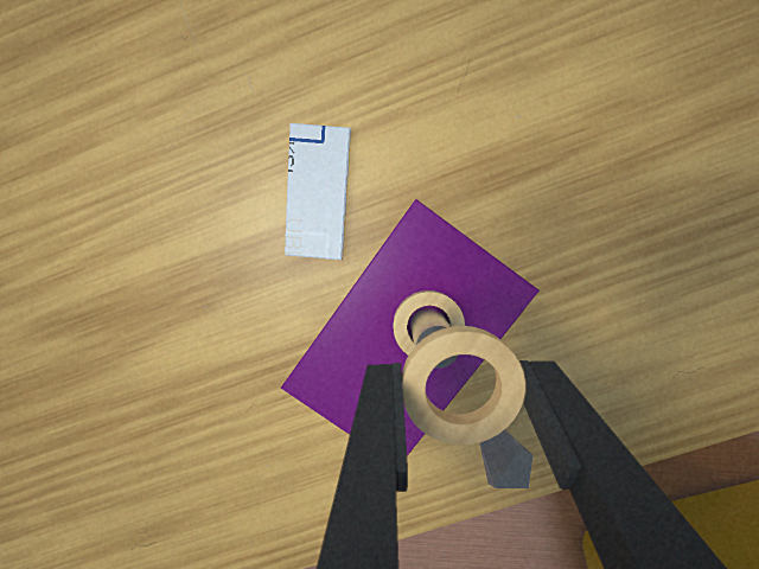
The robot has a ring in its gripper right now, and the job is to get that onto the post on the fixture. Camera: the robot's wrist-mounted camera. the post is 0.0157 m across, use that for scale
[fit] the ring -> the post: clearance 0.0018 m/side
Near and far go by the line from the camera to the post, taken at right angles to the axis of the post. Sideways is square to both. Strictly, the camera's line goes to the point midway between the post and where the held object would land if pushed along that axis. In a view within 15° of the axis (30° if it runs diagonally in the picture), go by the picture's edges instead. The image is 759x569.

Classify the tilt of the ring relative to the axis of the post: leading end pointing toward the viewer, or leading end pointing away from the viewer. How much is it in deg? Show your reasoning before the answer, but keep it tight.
If it were straight, the ring would be seen about 26° from end-on
It's seen about 28° from end-on
Its tail end leans 28 - 26 = 2° away from the viewer, so its leading end points toward the viewer
Answer: toward, 2 degrees

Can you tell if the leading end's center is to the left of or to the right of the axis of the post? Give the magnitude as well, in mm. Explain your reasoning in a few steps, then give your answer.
Leading end at (459, 381), post at (437, 347)
Gap along the axis ≈ 31.0 mm
Pushed straight on, it lands at (442, 345)
Its miss has a component of 4.5 px to the right
Scale that way ≈ 2.82 px/mm
Offset = 4.5 / 2.82 = 1.6 mm
Answer: right, 1.6 mm

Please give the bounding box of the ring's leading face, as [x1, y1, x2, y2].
[401, 325, 518, 433]

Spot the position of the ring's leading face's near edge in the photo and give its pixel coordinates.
(436, 330)

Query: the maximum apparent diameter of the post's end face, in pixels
44 px

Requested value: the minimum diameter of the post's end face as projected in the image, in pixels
42 px

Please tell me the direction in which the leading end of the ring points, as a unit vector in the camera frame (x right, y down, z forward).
[0.03, -0.19, 0.98]

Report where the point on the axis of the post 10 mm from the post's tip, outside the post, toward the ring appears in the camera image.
(442, 356)
